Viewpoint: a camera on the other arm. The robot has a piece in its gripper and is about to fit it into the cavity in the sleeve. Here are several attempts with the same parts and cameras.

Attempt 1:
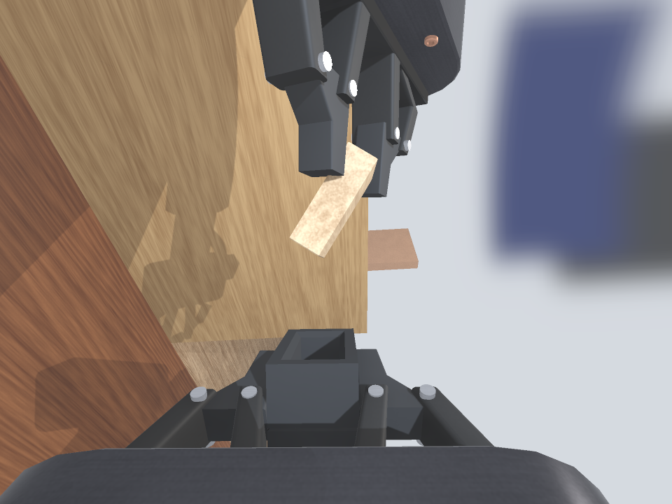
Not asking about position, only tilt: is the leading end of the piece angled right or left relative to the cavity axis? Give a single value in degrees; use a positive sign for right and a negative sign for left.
-32

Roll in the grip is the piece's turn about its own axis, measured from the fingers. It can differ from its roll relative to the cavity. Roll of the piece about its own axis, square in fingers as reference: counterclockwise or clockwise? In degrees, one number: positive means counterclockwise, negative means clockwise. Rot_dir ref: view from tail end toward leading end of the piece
25
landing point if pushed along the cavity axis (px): [310, 343]

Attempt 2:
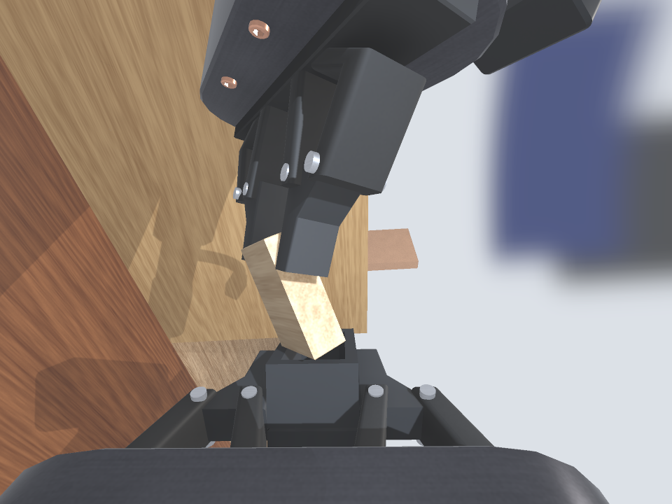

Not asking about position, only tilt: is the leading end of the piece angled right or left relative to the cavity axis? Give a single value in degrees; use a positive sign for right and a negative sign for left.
21

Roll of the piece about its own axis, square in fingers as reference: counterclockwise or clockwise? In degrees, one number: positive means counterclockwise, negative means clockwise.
2
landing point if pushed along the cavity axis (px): [311, 354]

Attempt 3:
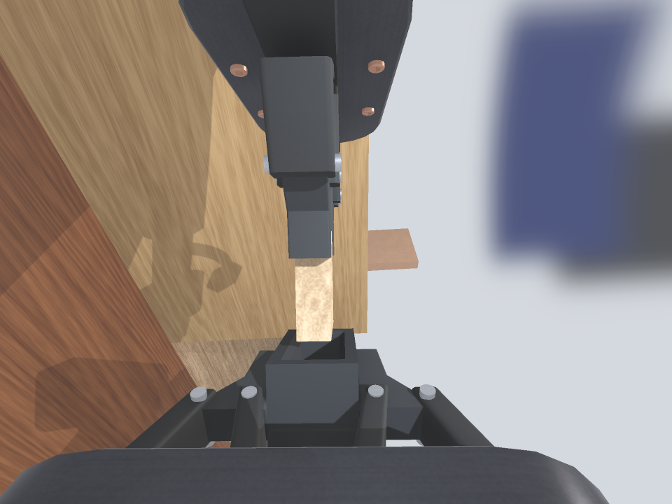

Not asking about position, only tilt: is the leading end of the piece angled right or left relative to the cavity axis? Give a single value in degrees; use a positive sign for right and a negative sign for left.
0

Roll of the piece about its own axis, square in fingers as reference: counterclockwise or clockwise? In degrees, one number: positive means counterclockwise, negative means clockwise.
0
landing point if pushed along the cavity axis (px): [317, 343]

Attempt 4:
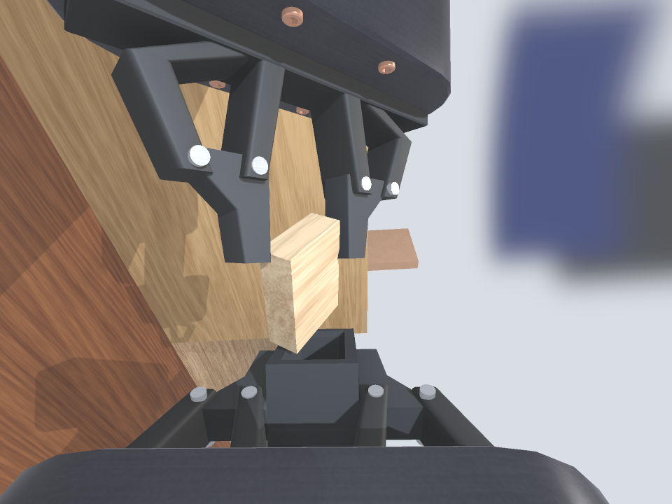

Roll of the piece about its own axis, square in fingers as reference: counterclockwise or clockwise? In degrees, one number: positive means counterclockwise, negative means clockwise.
23
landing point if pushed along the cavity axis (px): [306, 343]

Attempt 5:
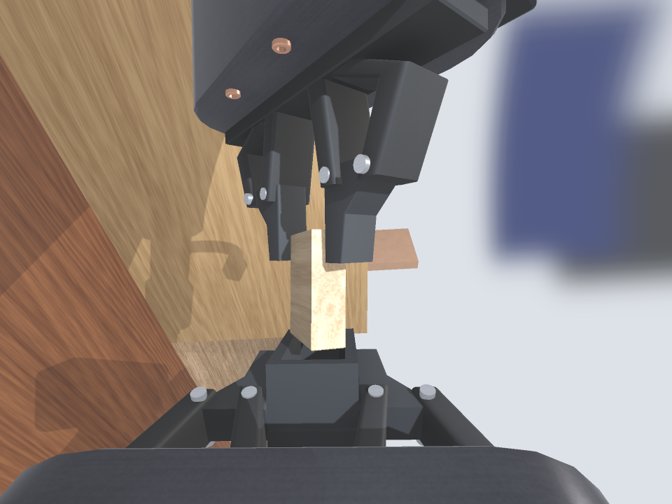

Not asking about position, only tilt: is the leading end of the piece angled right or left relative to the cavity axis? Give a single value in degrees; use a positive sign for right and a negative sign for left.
-1

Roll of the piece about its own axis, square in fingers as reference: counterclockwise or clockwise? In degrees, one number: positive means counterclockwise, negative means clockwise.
-17
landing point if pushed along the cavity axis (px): [315, 348]

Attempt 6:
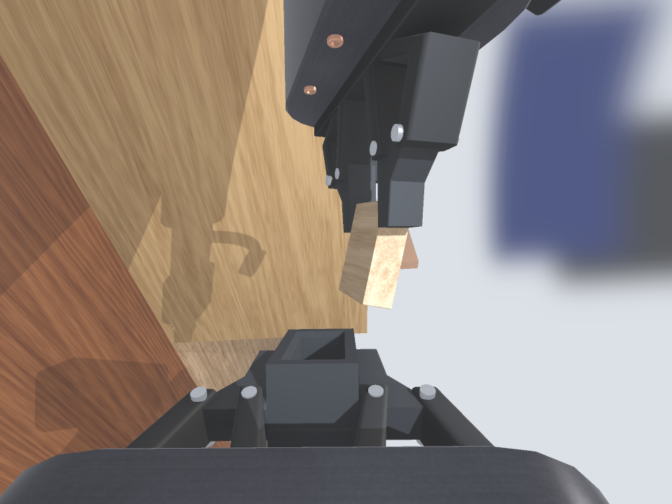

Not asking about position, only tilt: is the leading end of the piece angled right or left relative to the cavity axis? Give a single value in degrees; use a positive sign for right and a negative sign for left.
-13

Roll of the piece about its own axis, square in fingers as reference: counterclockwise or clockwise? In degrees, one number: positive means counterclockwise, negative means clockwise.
0
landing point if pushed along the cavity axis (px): [363, 336]
